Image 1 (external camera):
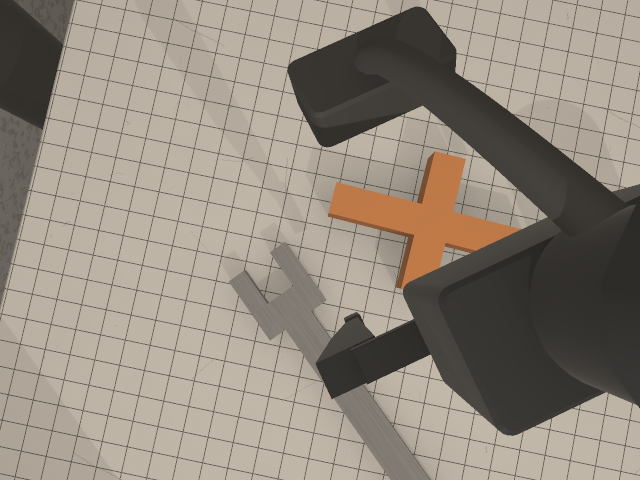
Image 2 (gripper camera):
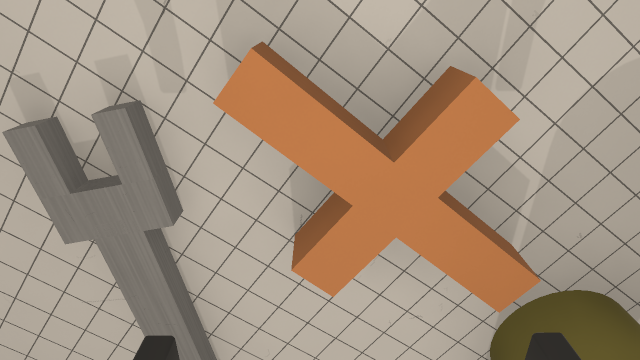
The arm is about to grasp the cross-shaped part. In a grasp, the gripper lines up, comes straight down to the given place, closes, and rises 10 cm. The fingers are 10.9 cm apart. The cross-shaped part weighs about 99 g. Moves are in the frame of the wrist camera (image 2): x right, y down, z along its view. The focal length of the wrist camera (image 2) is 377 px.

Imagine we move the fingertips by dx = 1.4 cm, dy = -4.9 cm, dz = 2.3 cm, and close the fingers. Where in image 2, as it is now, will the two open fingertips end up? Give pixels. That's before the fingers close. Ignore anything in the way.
(239, 193) and (531, 191)

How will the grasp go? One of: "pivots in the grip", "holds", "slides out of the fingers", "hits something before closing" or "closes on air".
holds

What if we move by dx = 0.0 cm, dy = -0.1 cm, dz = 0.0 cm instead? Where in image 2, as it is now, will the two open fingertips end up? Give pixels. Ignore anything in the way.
(178, 349) and (526, 347)

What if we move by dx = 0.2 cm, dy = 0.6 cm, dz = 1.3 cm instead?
(198, 351) and (511, 349)

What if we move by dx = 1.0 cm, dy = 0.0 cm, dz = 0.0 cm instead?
(212, 351) and (560, 349)

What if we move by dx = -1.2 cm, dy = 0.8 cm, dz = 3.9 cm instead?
(185, 328) and (447, 326)
